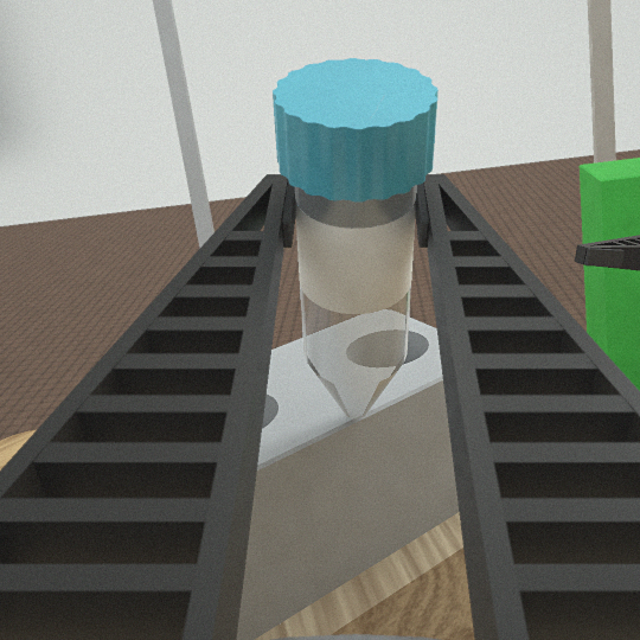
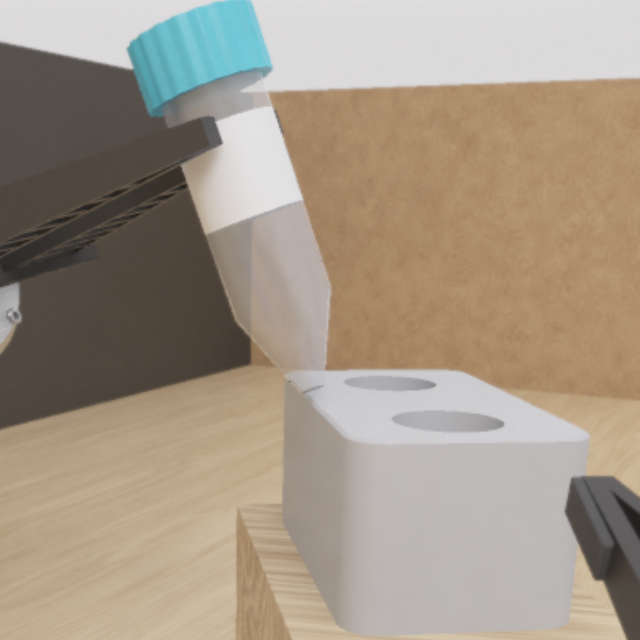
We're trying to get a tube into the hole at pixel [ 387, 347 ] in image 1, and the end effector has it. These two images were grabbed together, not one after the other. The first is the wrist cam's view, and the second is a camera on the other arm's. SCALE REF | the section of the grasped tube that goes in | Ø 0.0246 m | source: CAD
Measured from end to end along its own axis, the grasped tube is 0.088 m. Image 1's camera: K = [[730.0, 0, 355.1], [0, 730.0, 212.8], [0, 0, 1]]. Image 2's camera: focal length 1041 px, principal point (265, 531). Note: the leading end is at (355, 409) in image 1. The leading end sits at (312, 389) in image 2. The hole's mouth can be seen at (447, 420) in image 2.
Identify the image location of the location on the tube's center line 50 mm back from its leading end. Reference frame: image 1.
(355, 253)
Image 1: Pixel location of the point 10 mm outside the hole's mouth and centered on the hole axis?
(383, 317)
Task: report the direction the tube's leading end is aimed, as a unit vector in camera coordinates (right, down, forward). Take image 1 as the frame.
[0.00, 0.83, 0.56]
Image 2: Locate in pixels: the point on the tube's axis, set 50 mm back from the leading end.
(245, 191)
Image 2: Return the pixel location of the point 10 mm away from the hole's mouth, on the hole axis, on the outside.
(450, 377)
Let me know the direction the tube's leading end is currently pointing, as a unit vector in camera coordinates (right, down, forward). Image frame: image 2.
[0.33, 0.91, 0.24]
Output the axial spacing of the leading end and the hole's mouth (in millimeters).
2.4 mm
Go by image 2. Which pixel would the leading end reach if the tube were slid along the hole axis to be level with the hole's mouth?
(311, 398)
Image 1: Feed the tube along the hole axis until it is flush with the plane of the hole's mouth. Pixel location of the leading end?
(356, 417)
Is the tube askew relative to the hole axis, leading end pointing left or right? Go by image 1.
Left
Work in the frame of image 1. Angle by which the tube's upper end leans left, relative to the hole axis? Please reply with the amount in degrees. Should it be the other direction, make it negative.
-6
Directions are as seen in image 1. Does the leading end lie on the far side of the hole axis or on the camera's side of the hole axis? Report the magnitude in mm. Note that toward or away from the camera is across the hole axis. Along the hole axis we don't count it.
Camera's side, 37.8 mm
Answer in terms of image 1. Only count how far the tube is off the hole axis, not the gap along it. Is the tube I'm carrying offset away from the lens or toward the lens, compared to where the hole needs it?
It's offset toward the lens.
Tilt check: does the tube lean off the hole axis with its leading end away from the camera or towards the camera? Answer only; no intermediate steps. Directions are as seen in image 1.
Away
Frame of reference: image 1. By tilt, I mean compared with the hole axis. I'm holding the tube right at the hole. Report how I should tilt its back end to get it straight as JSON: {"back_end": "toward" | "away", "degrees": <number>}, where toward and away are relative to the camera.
{"back_end": "away", "degrees": 20}
